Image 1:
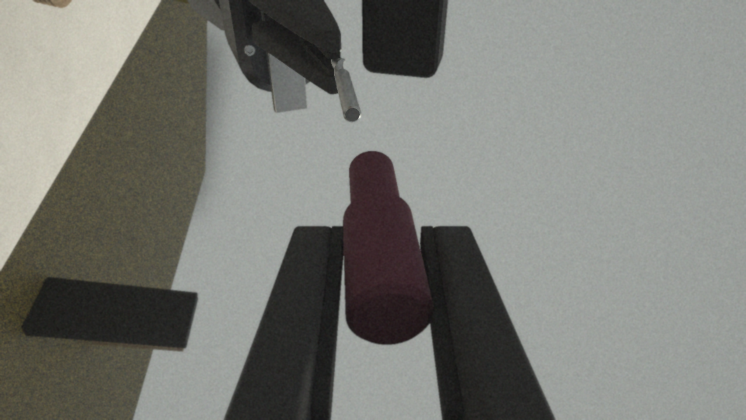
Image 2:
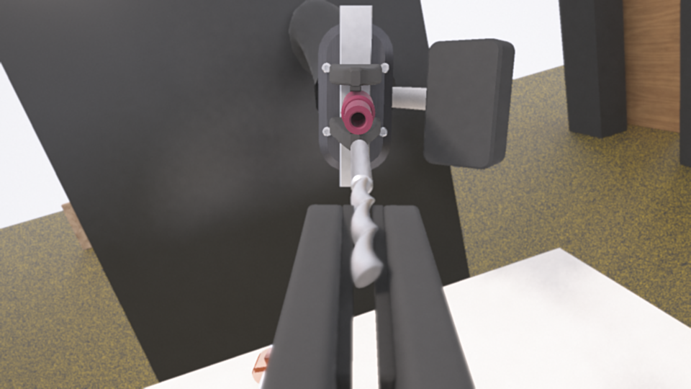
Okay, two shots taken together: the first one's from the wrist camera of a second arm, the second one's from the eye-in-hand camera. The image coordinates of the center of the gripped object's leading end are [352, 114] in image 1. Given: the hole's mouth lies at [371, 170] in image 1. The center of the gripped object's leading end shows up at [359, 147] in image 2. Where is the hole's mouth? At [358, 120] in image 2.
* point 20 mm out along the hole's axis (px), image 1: [366, 127]
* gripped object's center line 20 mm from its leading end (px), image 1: [344, 85]
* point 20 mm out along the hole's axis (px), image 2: [358, 131]
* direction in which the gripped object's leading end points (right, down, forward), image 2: [0.01, -0.39, 0.92]
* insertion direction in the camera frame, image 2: [0.02, -0.32, 0.95]
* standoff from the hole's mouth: 27.4 mm
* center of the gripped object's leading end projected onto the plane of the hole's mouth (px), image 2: [358, 129]
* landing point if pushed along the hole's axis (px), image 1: [356, 170]
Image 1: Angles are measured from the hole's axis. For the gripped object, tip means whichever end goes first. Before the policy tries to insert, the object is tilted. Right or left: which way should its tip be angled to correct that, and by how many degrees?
Left, 4 degrees
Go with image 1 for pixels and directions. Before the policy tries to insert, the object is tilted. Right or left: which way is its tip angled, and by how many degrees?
Right, 4 degrees
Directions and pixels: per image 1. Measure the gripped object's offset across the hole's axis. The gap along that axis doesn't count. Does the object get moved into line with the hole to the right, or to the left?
right
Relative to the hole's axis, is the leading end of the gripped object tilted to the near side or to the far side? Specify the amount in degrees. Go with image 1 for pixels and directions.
far side, 1°
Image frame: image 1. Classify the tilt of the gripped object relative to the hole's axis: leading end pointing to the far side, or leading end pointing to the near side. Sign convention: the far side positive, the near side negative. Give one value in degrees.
1
